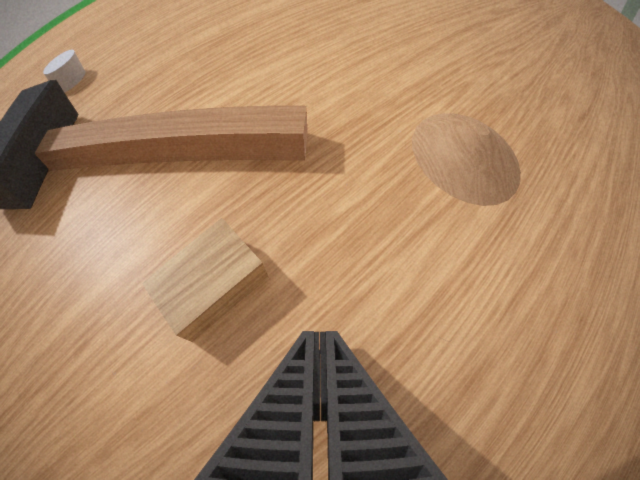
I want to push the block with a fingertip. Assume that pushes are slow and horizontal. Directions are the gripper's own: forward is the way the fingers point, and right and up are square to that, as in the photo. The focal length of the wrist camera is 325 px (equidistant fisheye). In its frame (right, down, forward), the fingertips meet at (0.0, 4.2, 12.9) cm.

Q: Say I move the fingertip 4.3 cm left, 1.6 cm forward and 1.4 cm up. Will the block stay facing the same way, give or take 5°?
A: Yes.

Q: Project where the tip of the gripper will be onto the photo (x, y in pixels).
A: (221, 291)

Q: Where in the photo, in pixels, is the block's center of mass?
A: (205, 280)

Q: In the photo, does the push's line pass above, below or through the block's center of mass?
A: Through it
